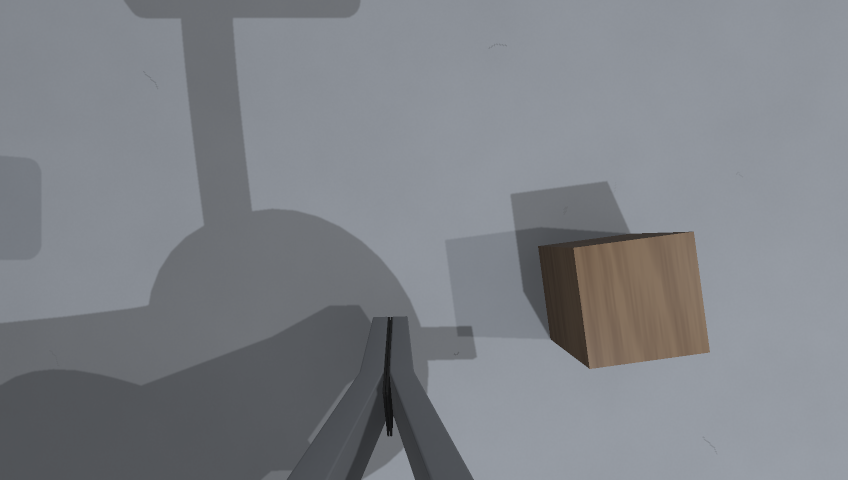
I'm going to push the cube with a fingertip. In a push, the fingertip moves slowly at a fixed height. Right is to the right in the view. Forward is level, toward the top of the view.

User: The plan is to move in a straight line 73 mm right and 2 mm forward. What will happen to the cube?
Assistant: It slides, and turns counterclockwise by about 40° (seen from above).

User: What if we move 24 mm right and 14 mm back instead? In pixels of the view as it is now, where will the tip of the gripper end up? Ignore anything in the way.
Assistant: (463, 380)
